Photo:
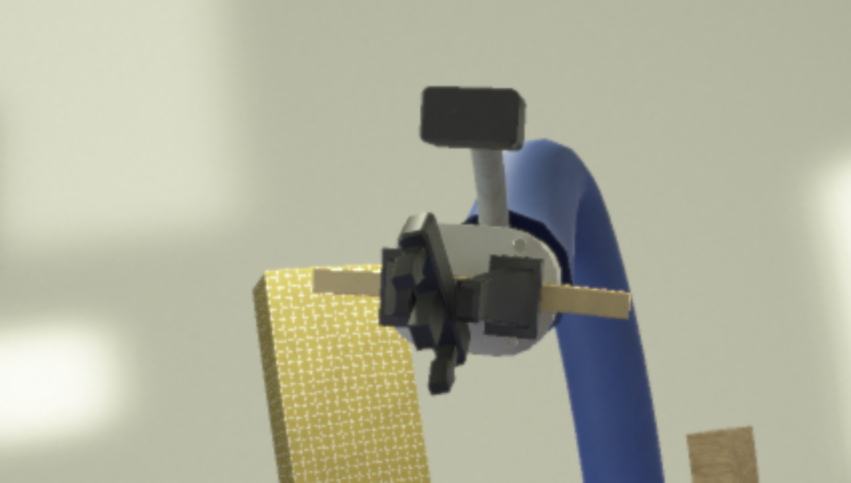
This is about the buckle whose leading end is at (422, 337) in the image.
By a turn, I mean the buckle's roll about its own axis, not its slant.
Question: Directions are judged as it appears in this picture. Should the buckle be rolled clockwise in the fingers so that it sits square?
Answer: yes
